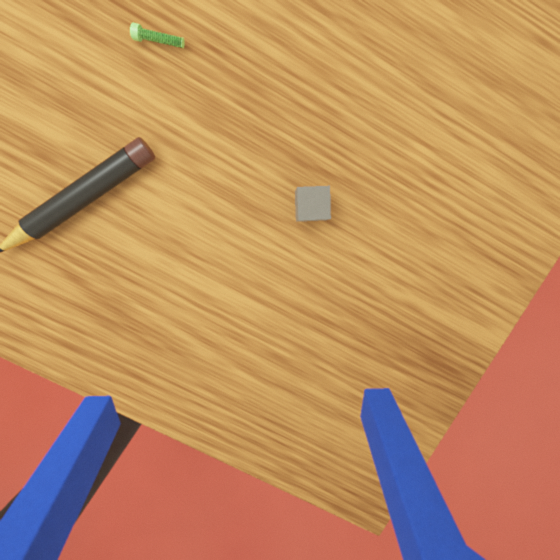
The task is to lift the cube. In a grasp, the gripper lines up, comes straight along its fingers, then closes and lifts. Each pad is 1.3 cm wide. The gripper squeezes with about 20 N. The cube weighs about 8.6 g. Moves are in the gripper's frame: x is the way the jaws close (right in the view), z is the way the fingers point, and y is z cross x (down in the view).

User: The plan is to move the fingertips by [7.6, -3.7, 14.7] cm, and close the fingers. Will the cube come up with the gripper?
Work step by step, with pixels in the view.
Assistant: Open fingertips: [309, 184] and [426, 183]
Their height above the table: 1.7 cm
Way in: a finger hits the cube at [299, 197].
Answer: No
